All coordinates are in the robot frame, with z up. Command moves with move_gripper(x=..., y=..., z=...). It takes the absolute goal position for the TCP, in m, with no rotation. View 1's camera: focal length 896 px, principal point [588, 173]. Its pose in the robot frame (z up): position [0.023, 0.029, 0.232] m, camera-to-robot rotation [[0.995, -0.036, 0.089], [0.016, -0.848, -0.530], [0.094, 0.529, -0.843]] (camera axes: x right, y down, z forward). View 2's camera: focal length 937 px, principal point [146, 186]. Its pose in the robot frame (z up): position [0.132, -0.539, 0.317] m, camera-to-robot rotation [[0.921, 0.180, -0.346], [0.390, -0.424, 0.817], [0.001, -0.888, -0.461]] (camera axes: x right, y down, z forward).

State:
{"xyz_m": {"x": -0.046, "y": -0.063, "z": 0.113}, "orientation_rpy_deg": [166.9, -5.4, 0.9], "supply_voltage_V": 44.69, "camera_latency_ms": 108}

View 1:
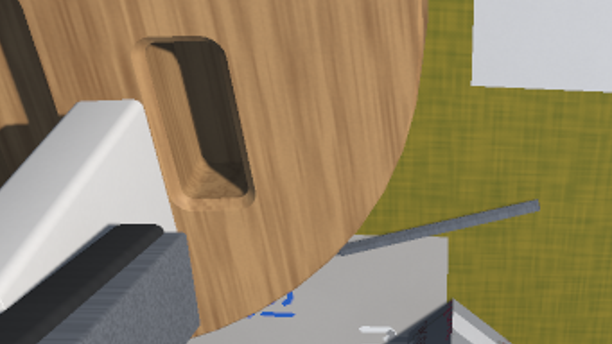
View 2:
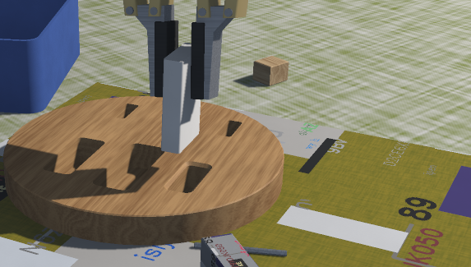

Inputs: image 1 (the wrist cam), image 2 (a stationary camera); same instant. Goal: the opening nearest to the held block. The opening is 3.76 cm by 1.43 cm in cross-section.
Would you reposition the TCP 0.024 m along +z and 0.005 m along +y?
move_gripper(x=-0.046, y=-0.058, z=0.137)
